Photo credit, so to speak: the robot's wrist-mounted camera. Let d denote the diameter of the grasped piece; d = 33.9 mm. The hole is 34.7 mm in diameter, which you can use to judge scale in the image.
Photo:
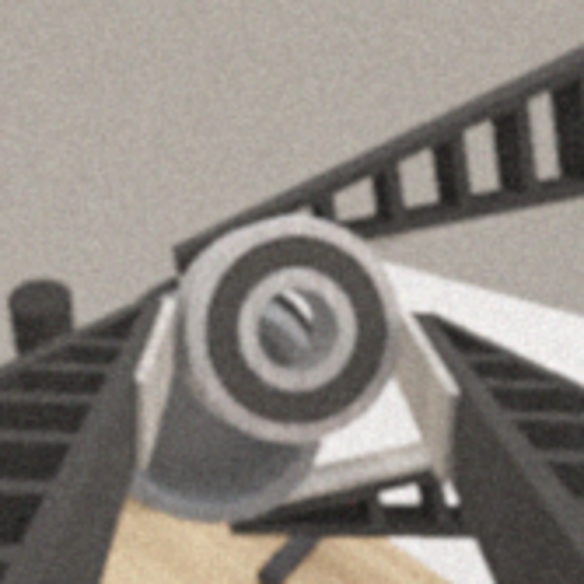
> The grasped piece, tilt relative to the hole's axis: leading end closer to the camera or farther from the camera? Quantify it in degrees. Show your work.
Leading end at (274,328)
10 mm back along its center line: (291,329)
If it were straight, that would be at (275,343)
The difference has a component of 13.9 px closer to the camera
At about 6.31 px/mm, that's 13.9 / 6.31 = 2.2 mm
Its rear end leans asin(2.2 / 10) = 13° that way, so its leading end points farther from the camera
So: Farther, 13°
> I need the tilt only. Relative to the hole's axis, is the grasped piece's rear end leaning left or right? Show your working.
Leading end at (274,328)
10 mm back along its center line: (291,329)
If it were straight, that would be at (275,343)
The difference has a component of 15.1 px right
At about 6.49 px/mm, that's 15.1 / 6.49 = 2.3 mm
Its rear end leans asin(2.3 / 10) = 13° that way, so its leading end points left
So: Right
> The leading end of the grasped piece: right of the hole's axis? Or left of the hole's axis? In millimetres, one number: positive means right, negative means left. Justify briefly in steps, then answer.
Leading end at (274,328), hole at (210,415)
Gap along the axis ≈ 12.9 mm
Pushed straight in, it lands at (273,310)
Its miss has a component of 57.5 px right
Scale that way ≈ 5.67 px/mm
Offset = 57.5 / 5.67 = 10.1 mm
So: 10.1
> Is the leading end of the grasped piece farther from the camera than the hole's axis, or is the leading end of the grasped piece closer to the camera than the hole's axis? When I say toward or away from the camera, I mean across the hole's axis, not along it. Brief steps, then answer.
Leading end at (274,328), hole at (210,415)
Gap along the axis ≈ 12.9 mm
Pushed straight in, it lands at (273,310)
Its miss has a component of 107.8 px closer to the camera
Scale that way ≈ 5.47 px/mm
Offset = 107.8 / 5.47 = 19.7 mm
So: Closer
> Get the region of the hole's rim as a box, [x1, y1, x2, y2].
[113, 321, 307, 506]
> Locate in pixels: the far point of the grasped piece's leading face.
(274,432)
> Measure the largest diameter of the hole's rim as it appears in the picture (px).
194 px
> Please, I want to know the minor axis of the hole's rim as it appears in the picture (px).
184 px
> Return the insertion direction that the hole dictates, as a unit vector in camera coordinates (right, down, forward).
[-0.01, -0.21, 0.98]
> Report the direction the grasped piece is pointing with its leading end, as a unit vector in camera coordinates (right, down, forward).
[-0.25, 0.00, 0.97]
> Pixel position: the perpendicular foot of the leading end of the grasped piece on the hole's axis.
(207,440)
